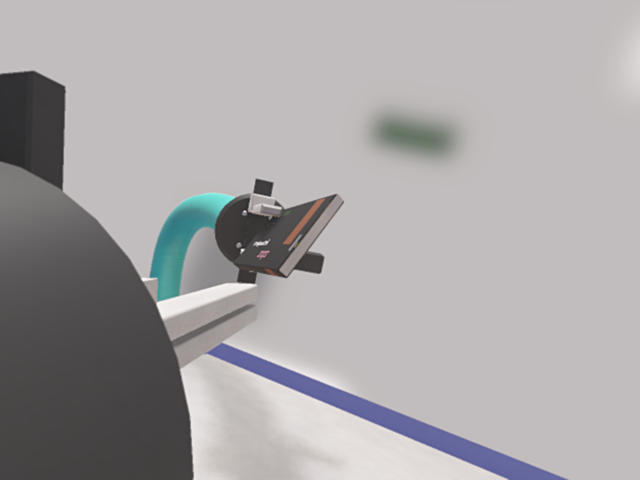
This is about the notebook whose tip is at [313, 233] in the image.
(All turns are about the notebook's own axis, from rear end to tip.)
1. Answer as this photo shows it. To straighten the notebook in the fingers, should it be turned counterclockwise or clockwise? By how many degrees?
Counterclockwise, 32°
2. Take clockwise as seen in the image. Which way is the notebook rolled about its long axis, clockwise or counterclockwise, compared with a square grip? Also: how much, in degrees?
Clockwise, 32°
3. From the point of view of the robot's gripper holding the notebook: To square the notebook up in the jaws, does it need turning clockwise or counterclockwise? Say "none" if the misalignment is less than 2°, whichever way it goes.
Clockwise
